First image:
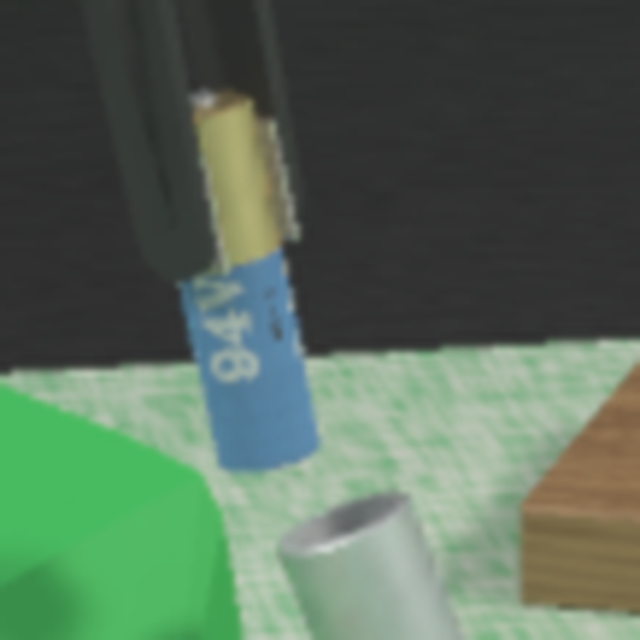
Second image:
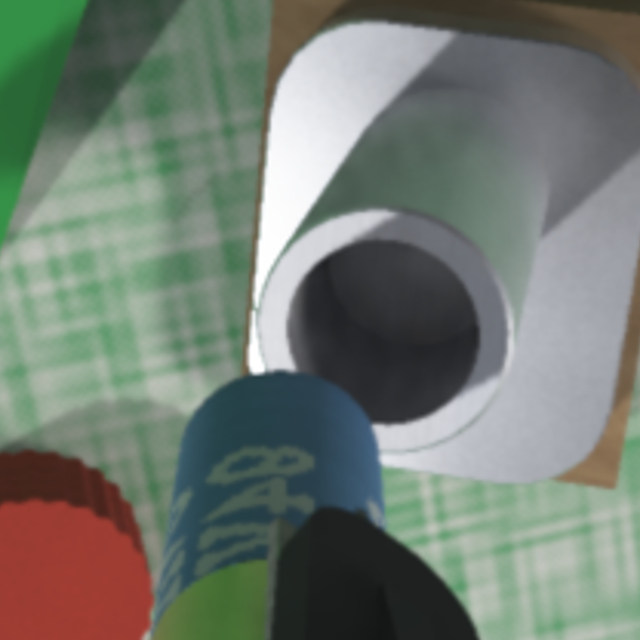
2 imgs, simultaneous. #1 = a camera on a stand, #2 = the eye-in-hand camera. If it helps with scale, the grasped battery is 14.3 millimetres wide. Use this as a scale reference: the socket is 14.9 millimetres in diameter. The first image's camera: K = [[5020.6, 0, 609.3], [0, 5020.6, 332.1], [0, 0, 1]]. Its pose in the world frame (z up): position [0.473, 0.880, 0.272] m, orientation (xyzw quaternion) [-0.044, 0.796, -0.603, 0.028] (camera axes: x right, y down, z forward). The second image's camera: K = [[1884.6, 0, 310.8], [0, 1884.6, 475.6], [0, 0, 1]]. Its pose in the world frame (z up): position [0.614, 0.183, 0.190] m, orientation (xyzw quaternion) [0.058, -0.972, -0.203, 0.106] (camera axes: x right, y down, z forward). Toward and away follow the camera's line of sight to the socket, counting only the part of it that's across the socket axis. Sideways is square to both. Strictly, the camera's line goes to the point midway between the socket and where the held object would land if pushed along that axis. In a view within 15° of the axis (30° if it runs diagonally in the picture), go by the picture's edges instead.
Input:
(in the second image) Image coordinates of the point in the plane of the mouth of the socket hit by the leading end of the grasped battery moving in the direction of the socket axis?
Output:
(312, 396)
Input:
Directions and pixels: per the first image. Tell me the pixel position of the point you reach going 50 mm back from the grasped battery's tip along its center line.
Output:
(197, 106)
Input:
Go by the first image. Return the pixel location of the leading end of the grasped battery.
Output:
(269, 456)
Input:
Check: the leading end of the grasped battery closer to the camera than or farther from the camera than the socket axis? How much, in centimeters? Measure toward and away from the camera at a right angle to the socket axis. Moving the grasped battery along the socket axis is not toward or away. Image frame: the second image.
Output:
farther, 0.71 cm
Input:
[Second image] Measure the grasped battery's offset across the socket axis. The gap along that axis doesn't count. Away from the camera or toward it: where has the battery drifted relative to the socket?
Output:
Away from it
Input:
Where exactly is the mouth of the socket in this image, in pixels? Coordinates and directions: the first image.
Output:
(342, 521)
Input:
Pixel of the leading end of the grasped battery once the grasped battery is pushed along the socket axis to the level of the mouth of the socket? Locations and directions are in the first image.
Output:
(305, 545)
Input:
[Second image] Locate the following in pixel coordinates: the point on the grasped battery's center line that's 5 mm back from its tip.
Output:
(278, 491)
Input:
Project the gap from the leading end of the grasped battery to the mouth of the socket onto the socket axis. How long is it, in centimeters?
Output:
1.36 cm
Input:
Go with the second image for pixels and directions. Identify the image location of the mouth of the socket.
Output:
(382, 334)
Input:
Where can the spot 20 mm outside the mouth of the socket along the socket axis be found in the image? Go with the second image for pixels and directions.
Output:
(341, 427)
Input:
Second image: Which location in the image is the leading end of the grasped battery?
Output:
(279, 461)
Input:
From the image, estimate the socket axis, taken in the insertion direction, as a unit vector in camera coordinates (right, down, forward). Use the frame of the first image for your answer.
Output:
[0.34, 0.91, 0.24]
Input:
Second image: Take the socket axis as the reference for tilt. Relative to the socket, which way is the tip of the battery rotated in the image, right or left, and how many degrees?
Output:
Left, 10 degrees
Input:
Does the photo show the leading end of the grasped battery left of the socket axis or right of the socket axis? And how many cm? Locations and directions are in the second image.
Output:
left, 0.28 cm
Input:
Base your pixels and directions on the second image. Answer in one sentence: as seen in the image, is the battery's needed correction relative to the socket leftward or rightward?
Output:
Its needed correction is rightward.
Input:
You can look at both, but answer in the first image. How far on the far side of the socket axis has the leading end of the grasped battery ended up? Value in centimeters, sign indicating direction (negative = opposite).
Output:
-0.48
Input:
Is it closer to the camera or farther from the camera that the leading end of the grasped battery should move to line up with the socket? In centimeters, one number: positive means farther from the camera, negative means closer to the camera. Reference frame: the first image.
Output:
0.48
